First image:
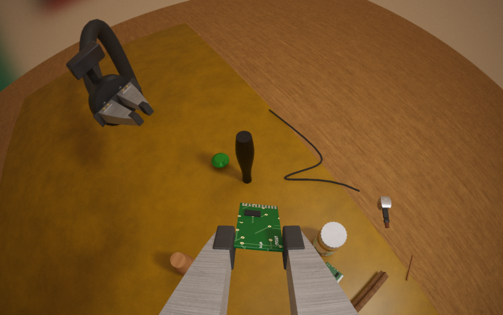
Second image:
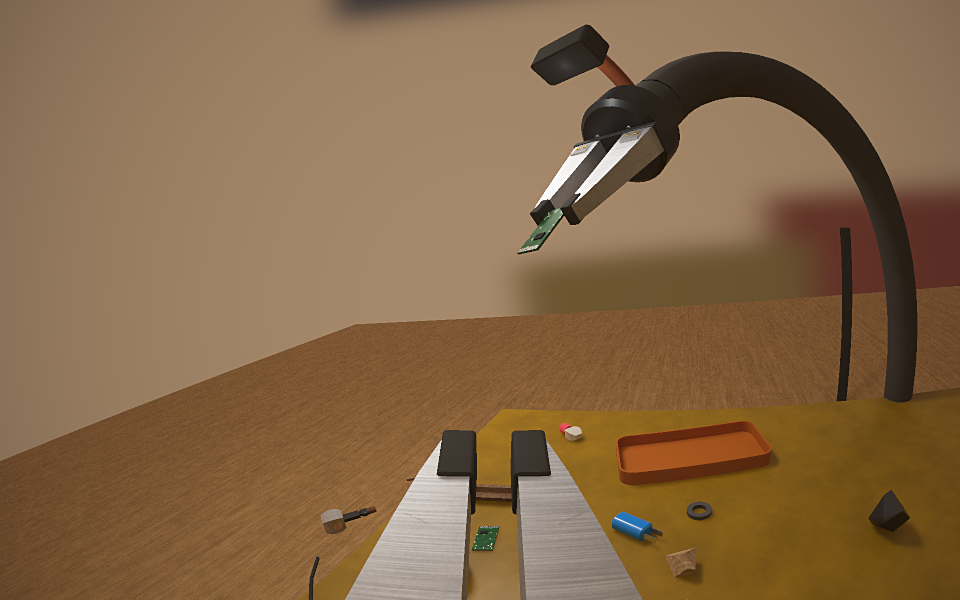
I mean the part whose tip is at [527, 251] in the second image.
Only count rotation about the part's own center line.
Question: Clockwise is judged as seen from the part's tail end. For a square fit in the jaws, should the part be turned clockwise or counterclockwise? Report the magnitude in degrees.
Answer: 7 degrees counterclockwise
